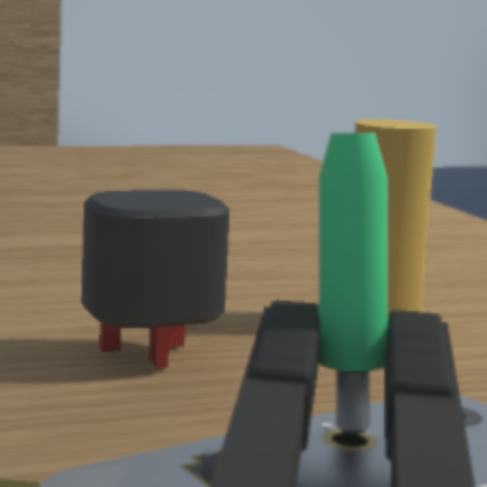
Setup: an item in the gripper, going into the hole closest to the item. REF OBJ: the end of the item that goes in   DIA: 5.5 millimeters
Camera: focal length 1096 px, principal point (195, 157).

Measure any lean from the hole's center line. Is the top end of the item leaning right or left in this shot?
Left.
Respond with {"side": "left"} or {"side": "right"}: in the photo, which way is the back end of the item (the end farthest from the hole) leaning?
{"side": "left"}
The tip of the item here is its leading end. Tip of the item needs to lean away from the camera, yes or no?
Yes
